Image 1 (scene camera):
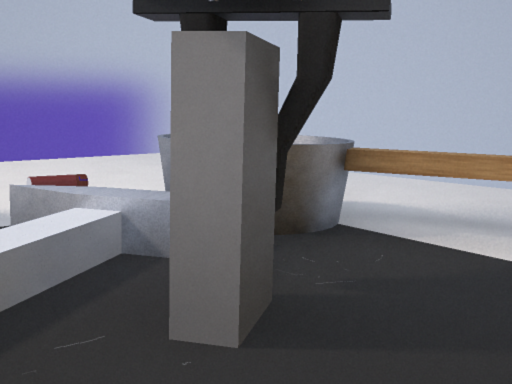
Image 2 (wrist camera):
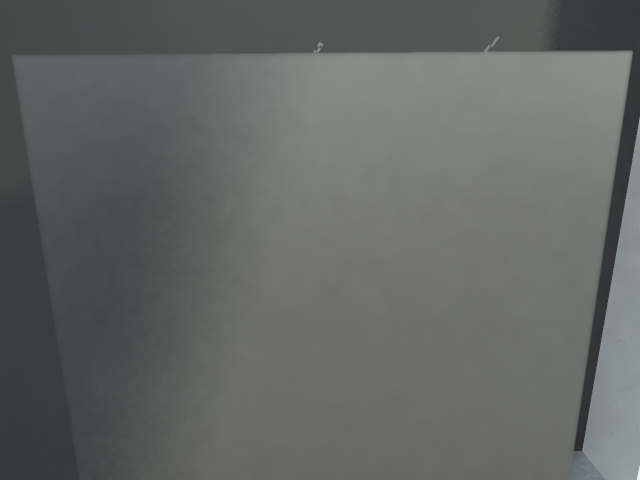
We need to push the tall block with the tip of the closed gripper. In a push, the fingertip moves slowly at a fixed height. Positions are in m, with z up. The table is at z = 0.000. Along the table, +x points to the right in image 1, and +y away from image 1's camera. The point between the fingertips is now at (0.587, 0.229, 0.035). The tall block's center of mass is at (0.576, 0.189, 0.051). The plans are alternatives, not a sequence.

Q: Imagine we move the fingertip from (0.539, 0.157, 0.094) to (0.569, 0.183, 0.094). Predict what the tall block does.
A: It starts to tip over.

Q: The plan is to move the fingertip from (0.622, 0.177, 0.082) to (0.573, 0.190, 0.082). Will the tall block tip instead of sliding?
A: Yes.
